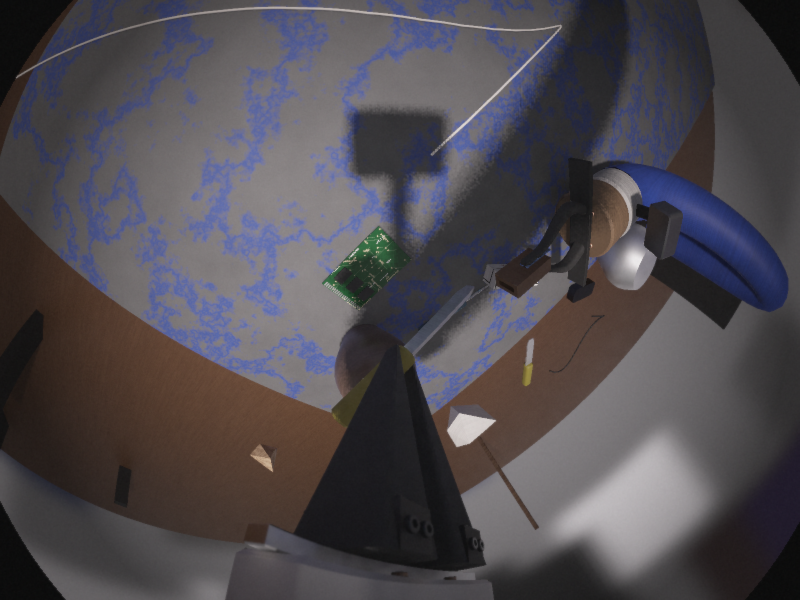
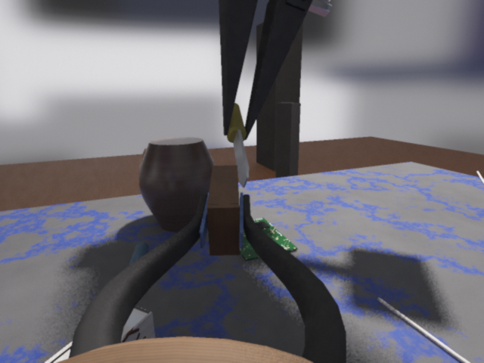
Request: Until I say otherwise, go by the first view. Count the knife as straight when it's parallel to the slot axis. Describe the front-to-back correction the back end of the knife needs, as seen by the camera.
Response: Leaning away from the camera

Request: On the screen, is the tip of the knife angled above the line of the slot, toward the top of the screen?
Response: Yes

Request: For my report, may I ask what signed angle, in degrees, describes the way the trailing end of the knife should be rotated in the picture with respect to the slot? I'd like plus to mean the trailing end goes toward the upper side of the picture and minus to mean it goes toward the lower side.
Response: +9.3°

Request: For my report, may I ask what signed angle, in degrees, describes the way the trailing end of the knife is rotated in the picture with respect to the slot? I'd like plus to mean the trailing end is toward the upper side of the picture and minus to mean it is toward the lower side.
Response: -9.3°

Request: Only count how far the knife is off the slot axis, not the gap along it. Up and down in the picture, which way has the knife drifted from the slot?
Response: Up

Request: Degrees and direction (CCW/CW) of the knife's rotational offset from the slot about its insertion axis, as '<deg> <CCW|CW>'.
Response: 17.3 CCW

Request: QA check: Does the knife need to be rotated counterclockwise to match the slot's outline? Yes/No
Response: No

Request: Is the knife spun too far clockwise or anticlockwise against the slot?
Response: anticlockwise
